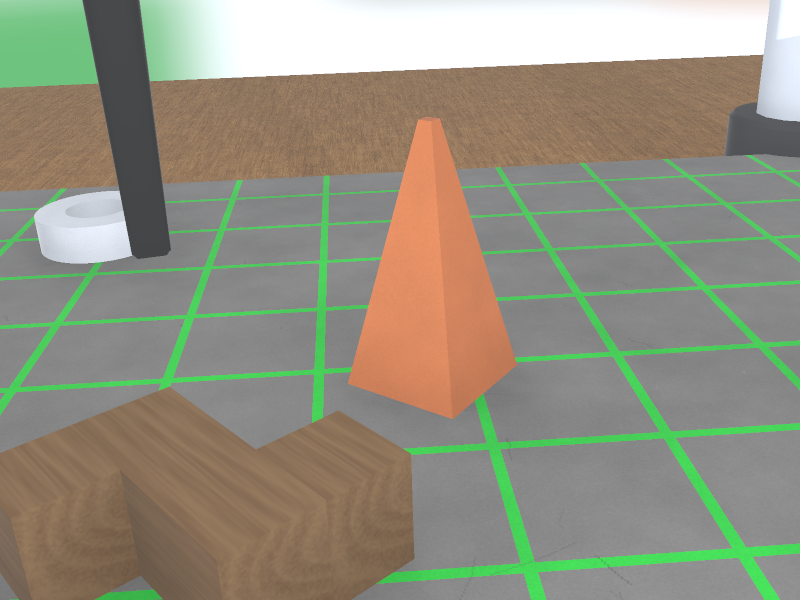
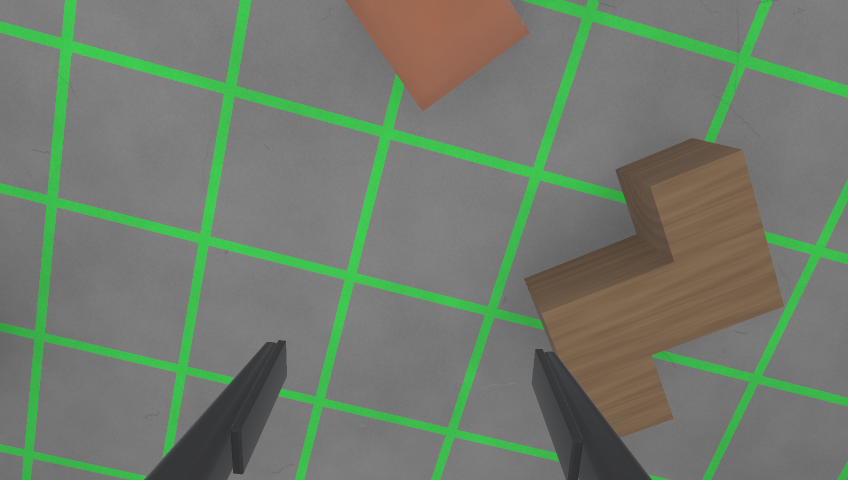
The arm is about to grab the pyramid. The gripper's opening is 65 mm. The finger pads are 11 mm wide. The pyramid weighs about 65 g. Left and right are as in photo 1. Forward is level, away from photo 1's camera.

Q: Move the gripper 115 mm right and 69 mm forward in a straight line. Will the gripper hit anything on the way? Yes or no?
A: Yes
